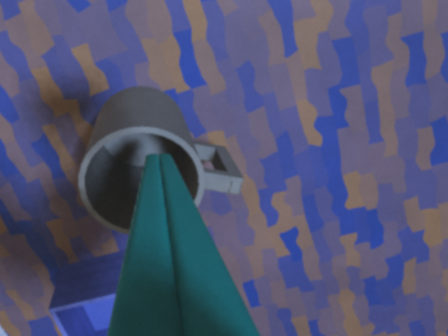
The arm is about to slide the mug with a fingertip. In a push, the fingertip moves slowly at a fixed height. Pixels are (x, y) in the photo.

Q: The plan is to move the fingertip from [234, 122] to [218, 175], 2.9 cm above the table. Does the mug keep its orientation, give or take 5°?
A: No.
